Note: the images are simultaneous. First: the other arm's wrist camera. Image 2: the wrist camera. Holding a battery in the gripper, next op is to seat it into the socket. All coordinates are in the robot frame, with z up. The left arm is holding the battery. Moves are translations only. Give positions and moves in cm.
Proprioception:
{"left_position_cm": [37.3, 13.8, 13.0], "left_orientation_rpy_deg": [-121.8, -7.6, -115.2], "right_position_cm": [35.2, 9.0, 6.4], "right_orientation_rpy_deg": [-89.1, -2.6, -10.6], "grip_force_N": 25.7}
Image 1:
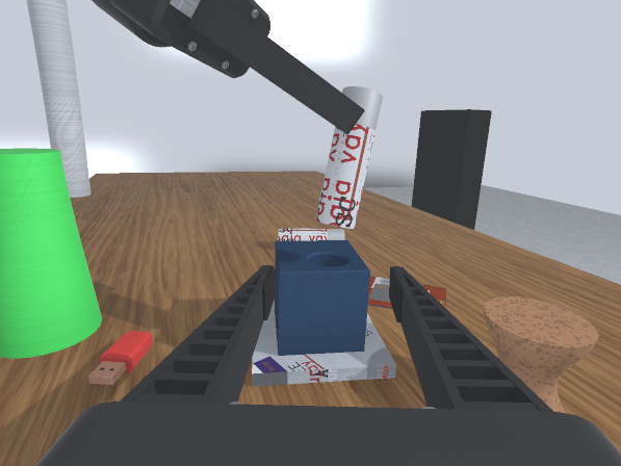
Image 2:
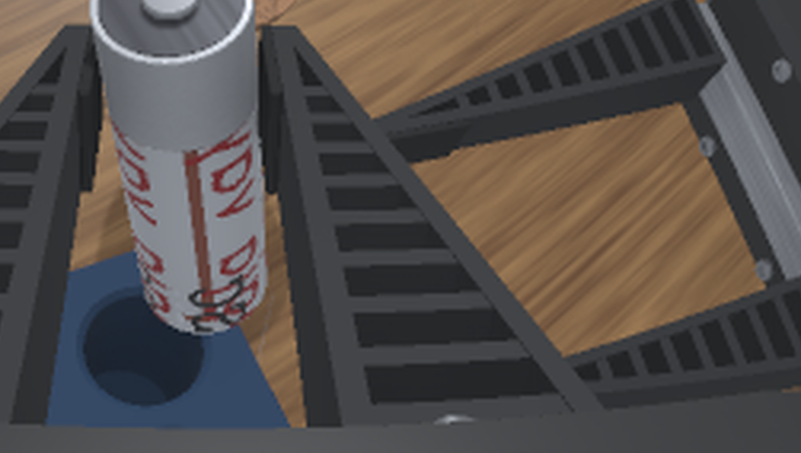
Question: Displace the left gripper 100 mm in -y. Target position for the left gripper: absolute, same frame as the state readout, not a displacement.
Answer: [37.3, 3.8, 13.0]
